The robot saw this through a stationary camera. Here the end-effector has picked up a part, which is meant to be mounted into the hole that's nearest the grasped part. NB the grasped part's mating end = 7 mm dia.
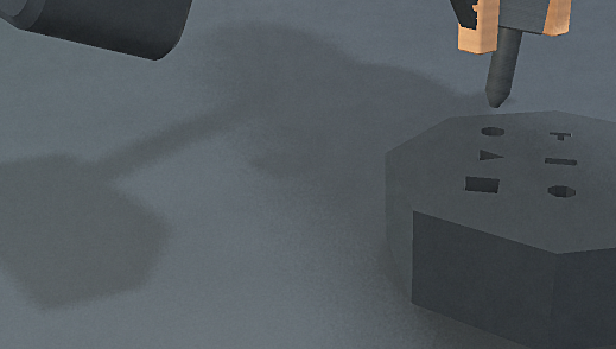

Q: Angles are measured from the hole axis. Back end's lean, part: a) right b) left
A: a
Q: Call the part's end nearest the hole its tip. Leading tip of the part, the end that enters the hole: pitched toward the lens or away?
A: Toward the lens
